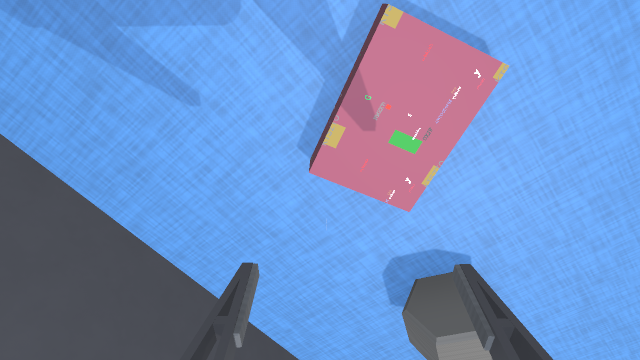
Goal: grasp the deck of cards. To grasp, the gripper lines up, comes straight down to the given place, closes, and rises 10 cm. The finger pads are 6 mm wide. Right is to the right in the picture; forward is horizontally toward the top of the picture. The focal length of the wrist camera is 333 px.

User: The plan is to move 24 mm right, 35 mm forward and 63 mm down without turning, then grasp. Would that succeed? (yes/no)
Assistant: no
